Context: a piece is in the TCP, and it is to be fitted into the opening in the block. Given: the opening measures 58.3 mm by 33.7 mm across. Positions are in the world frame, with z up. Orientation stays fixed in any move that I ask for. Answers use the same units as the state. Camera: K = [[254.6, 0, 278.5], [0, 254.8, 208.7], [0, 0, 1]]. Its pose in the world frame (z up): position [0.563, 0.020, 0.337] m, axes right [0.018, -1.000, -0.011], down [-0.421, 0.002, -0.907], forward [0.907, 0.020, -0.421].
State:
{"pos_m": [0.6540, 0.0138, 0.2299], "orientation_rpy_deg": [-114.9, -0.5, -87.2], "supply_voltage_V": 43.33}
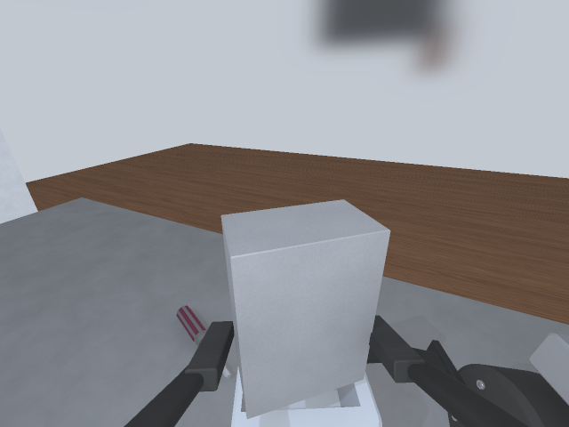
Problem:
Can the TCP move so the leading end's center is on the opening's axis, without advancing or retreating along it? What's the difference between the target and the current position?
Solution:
[0.0034, -0.0009, 0.0000]
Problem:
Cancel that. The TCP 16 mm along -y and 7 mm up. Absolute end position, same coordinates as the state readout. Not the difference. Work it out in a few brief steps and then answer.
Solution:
Now at [0.6540, 0.0138, 0.2299]
Move by [0.0000, -0.0160, 0.0070]
x: 0.6540 + 0.0000 = 0.6540
y: 0.0138 - 0.0160 = -0.0022
z: 0.2299 + 0.0070 = 0.2369
So: [0.6540, -0.0022, 0.2369]
